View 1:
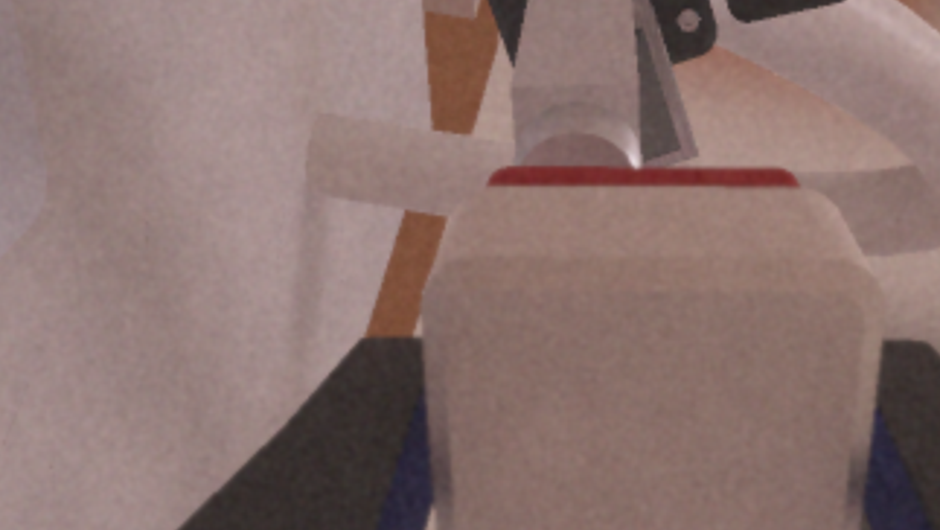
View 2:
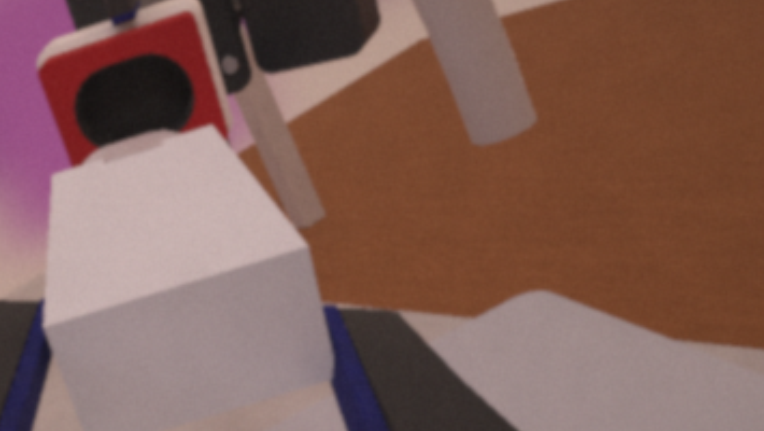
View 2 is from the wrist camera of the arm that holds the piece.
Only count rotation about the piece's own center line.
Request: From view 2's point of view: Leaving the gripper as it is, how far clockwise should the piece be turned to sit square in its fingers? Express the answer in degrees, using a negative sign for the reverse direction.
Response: 17
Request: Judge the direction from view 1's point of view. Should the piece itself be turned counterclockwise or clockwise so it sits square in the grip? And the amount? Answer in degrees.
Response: 17 degrees counterclockwise
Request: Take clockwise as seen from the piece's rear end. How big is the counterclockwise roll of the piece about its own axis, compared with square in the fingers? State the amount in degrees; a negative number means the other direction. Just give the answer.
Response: 17
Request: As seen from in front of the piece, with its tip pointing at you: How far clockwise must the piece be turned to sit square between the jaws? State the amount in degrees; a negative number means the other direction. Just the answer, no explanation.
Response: -17
